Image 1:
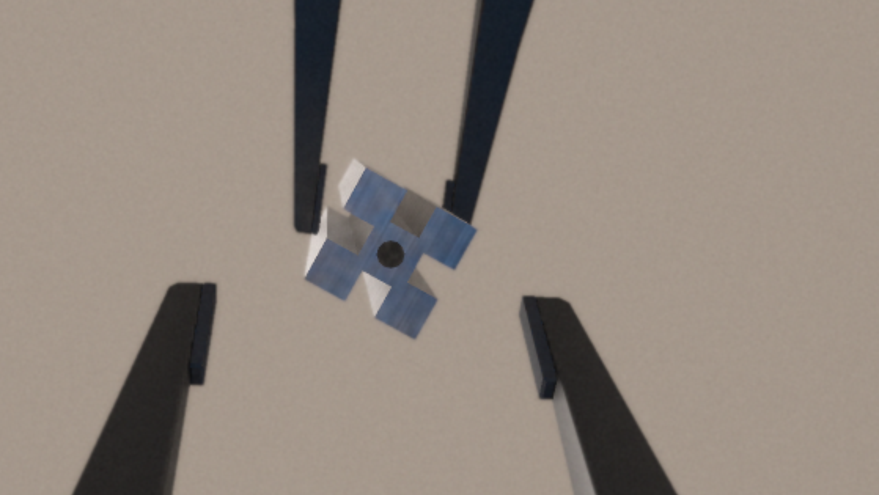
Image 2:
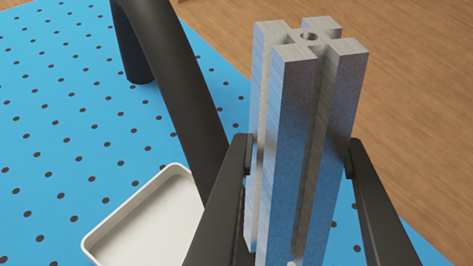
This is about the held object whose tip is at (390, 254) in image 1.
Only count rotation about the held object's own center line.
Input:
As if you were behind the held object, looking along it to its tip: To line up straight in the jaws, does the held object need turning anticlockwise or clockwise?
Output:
Clockwise
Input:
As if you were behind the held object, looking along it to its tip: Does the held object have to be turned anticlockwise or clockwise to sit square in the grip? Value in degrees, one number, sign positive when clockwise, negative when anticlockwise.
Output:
21
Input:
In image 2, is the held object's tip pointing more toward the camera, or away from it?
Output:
Away
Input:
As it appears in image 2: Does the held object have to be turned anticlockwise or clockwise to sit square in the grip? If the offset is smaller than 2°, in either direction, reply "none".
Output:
Clockwise
